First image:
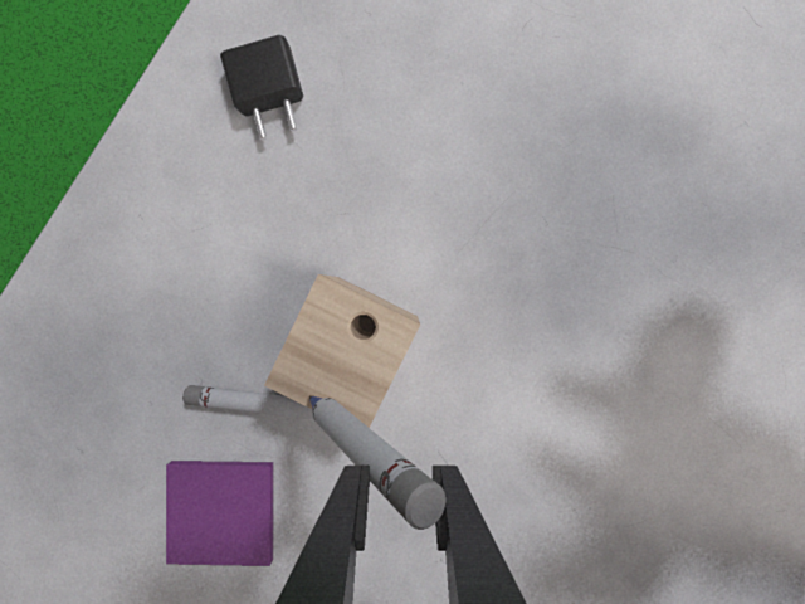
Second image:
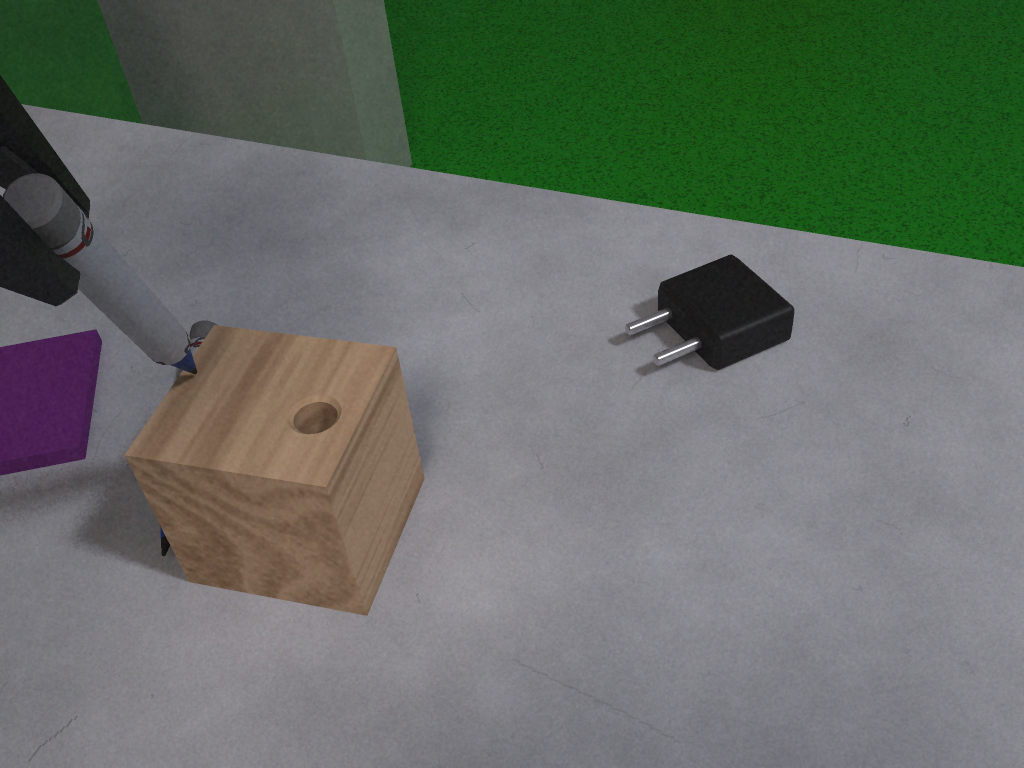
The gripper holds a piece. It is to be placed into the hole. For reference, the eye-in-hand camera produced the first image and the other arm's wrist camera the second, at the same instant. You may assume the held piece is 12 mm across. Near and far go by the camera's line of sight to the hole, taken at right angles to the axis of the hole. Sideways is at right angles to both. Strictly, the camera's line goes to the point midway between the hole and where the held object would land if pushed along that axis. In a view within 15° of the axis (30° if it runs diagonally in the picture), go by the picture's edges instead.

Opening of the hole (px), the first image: (362, 327)
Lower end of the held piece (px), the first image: (310, 396)
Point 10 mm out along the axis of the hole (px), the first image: (360, 329)
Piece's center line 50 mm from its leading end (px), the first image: (347, 431)
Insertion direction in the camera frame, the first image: [0.02, -0.02, 1.00]
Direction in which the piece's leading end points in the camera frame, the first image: [-0.46, -0.05, 0.88]
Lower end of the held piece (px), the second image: (195, 372)
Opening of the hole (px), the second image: (314, 414)
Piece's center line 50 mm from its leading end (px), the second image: (135, 309)
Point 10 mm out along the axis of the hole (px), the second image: (306, 388)
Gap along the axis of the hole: 2.1 mm
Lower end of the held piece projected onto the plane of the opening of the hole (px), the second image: (197, 377)
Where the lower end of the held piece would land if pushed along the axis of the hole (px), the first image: (311, 395)
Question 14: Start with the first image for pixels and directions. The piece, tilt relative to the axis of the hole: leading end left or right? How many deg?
Left, 29°
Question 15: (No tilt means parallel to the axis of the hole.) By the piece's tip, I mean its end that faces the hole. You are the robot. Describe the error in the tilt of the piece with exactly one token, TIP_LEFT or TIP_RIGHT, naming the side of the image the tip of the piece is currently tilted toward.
TIP_LEFT
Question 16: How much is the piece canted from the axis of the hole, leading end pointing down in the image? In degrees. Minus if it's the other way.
-2
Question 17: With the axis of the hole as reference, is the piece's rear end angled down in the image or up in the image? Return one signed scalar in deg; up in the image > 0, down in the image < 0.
-2
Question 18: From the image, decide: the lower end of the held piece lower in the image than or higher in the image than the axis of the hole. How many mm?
Lower, 33.0 mm
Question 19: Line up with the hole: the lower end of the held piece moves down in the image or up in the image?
Up
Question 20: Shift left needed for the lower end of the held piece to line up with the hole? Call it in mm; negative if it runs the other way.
-25.0
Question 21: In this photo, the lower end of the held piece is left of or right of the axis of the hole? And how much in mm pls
Left, 25.0 mm
